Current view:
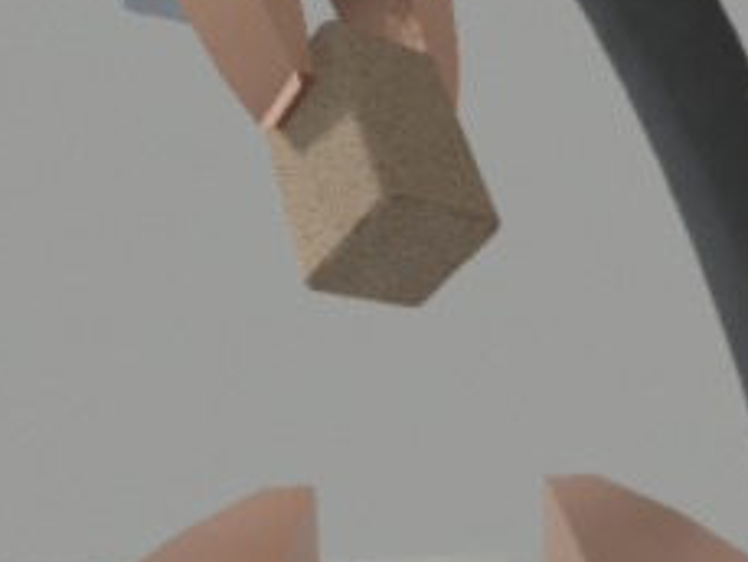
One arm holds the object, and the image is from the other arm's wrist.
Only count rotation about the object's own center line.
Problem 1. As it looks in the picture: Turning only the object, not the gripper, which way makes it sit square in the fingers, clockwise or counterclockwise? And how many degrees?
4° counterclockwise

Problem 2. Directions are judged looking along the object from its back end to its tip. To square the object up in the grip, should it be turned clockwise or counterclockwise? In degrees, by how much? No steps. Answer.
4° clockwise

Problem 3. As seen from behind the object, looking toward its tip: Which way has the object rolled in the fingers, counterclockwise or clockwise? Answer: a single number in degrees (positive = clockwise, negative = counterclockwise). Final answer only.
-4
